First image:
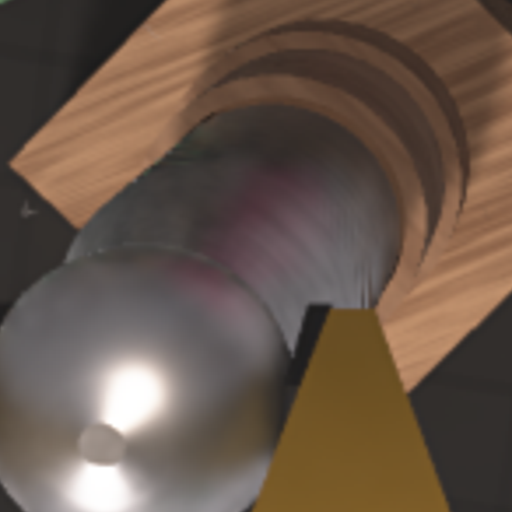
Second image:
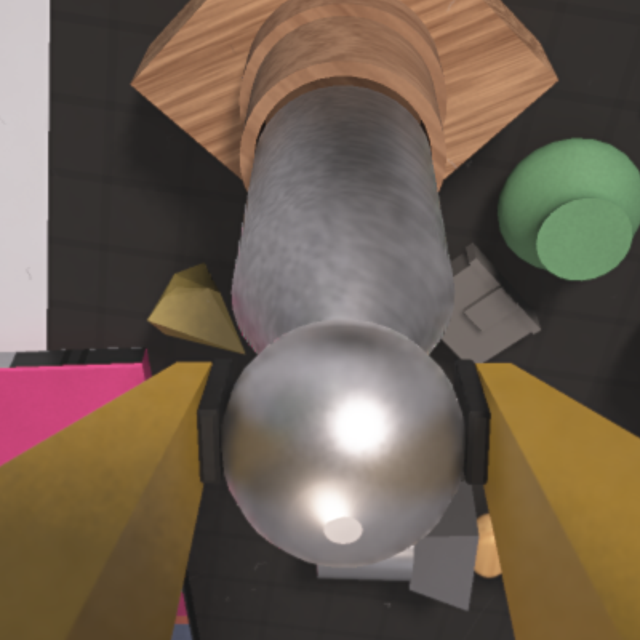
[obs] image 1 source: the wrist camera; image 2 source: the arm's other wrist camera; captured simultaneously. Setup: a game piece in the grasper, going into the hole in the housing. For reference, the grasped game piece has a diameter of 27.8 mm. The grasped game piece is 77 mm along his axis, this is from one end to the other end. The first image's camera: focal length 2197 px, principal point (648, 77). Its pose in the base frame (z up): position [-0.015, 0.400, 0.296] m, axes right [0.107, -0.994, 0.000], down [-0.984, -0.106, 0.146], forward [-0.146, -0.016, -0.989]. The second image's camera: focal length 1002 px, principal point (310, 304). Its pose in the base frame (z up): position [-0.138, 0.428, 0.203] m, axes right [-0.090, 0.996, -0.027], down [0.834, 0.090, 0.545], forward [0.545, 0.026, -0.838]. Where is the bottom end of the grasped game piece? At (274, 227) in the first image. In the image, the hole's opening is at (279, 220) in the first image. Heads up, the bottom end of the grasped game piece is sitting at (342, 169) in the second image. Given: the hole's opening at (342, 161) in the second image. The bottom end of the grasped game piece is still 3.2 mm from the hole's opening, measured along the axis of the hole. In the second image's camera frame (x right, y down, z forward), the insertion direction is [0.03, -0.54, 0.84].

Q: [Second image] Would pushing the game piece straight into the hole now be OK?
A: Yes. It's lined up and straight, so slide it straight in.
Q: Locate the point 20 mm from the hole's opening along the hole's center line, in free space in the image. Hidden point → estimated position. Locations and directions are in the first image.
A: (246, 262)
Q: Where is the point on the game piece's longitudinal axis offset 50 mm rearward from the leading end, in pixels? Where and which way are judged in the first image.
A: (177, 350)
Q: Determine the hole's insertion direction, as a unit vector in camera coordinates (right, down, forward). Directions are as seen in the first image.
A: [0.00, -0.15, 0.99]
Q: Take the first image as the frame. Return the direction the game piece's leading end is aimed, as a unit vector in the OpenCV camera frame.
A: [0.00, -0.15, 0.99]
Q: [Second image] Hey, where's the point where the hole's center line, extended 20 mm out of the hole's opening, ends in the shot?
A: (342, 221)
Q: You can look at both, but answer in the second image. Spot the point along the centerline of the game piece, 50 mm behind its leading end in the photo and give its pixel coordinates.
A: (342, 358)
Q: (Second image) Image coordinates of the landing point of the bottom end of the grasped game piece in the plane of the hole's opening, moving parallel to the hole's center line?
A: (342, 160)
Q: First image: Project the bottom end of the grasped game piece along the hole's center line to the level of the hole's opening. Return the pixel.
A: (279, 221)
